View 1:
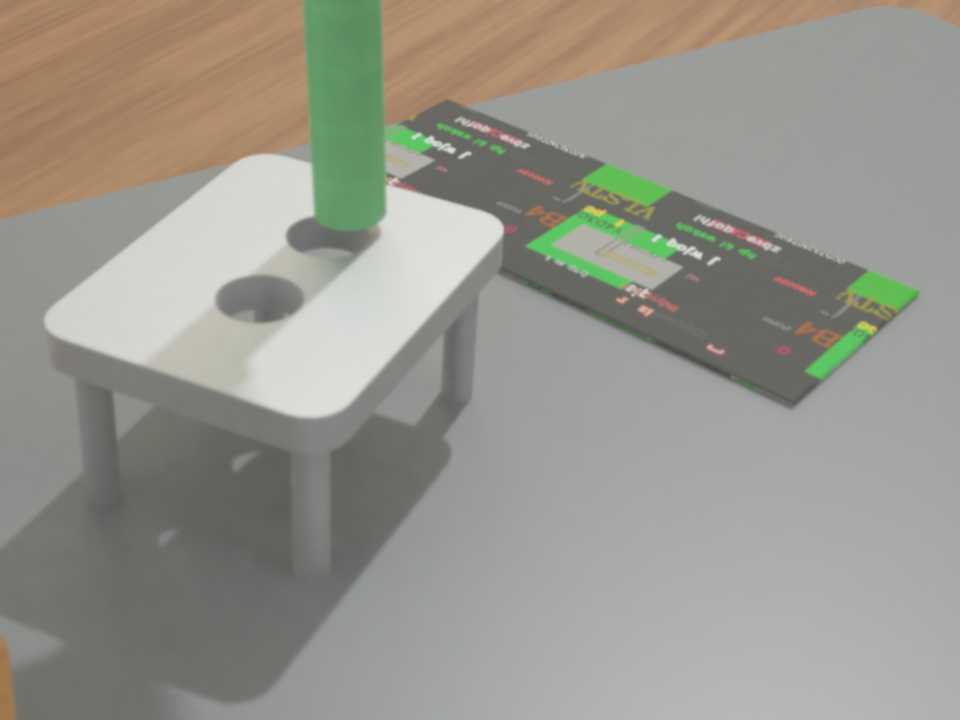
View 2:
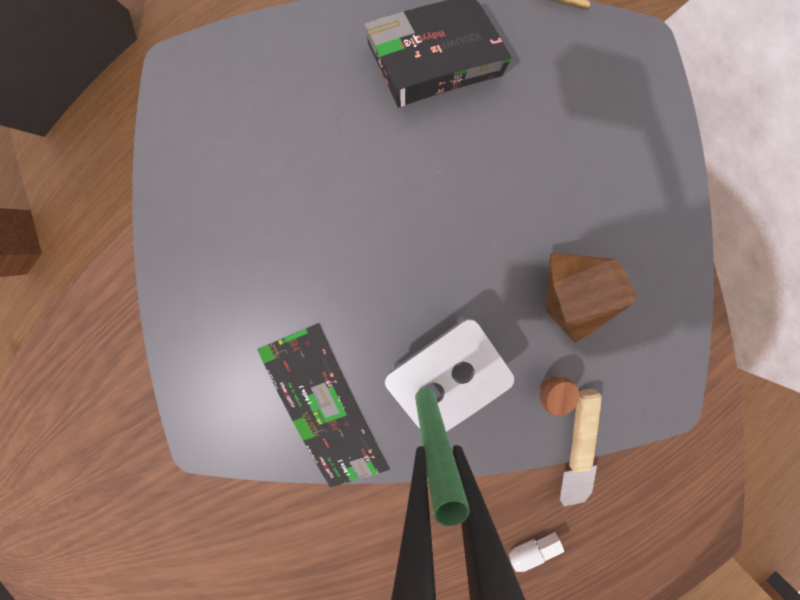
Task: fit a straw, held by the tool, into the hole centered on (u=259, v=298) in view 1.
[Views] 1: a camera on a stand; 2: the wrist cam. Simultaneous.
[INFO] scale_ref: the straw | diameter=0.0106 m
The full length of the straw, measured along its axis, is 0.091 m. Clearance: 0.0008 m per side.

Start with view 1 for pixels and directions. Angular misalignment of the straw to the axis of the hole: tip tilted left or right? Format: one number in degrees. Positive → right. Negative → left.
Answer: 2
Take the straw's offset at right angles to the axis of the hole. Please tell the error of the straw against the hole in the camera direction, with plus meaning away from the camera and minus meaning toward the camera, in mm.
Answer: +19 mm
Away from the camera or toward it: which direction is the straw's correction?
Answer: Toward the camera.
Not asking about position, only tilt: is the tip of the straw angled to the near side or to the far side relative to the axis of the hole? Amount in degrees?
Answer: 0°
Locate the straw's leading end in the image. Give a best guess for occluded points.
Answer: (350, 211)
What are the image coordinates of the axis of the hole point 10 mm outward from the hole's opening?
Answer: (258, 234)
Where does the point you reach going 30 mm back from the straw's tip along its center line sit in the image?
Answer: (342, 17)
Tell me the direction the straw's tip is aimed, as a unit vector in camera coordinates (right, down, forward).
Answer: [-0.01, 0.82, 0.58]
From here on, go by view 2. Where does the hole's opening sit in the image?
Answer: (463, 372)
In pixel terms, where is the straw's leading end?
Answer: (425, 397)
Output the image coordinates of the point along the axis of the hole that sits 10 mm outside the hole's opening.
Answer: (466, 379)
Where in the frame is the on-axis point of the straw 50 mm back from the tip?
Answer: (436, 445)
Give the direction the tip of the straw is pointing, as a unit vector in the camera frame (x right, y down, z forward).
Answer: [-0.02, -0.13, 0.99]
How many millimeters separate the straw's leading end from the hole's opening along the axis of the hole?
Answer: 2 mm
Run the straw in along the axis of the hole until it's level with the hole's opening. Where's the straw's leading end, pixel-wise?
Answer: (425, 395)
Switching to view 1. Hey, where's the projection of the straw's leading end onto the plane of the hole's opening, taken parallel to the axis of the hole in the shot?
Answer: (350, 225)
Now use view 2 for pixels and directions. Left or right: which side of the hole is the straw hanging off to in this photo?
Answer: left
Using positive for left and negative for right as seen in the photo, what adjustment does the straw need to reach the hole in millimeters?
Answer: -22 mm
